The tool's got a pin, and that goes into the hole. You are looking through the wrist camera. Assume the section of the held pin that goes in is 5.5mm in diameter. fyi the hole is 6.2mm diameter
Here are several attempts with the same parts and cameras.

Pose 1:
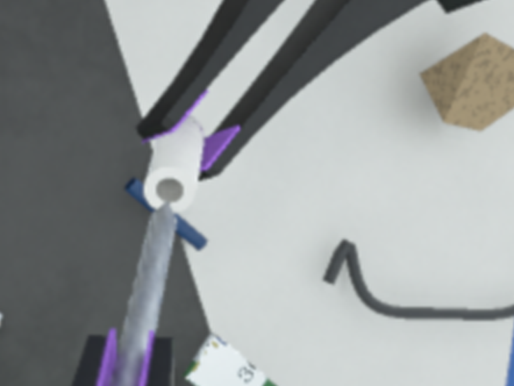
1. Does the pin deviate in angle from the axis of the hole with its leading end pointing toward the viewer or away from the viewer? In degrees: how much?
0°

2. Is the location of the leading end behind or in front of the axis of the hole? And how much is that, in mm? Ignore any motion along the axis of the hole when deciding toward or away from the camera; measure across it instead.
0.0 mm

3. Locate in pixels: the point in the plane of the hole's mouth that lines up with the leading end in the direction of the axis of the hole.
(169, 190)

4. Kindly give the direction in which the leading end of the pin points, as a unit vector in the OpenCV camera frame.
[0.05, -0.46, 0.89]

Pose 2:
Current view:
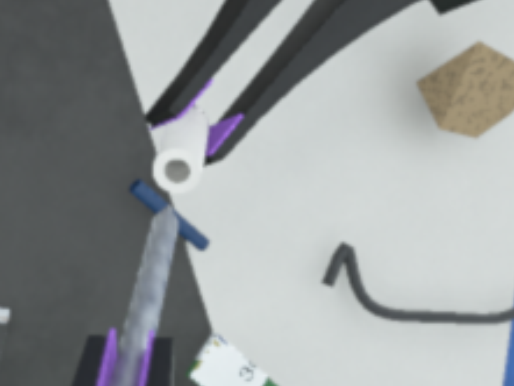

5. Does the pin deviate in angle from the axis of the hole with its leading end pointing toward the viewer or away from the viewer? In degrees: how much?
0°

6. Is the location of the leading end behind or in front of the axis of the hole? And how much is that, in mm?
behind, 0.1 mm

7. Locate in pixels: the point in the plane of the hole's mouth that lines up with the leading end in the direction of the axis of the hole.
(177, 171)

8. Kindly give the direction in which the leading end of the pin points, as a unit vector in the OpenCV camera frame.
[0.06, -0.44, 0.90]
